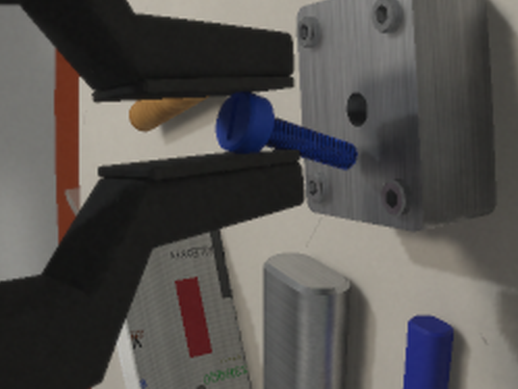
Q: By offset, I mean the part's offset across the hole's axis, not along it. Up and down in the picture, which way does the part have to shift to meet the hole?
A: Up
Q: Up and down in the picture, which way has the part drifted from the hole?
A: Down
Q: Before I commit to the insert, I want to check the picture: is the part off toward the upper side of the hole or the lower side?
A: It's off toward the lower side in the picture.
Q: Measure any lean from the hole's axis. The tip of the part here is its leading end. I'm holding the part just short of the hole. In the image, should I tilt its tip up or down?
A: Up
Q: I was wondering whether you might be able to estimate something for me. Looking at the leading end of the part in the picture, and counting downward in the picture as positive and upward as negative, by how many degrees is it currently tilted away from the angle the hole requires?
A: +18°
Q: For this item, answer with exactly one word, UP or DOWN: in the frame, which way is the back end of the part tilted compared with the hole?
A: UP
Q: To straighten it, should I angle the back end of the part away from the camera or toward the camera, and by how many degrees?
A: Away from the camera, 11 degrees
